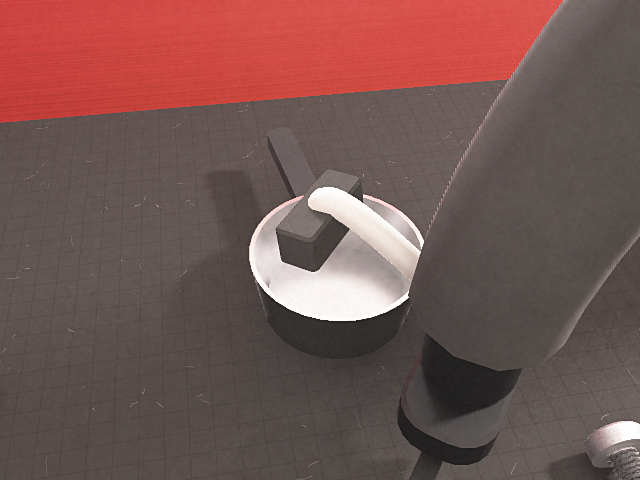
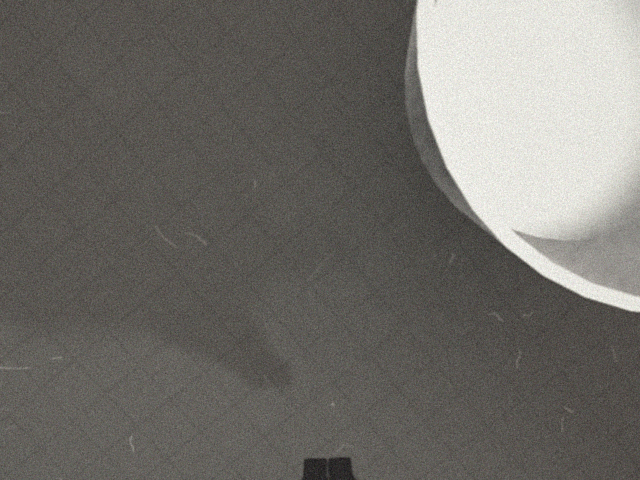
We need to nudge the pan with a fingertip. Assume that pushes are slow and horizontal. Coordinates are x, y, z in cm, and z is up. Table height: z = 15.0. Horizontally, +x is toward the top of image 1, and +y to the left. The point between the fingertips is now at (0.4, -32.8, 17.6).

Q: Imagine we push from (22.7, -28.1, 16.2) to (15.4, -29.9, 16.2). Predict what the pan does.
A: It slides, and turns clockwise by about 35° (seen from above).
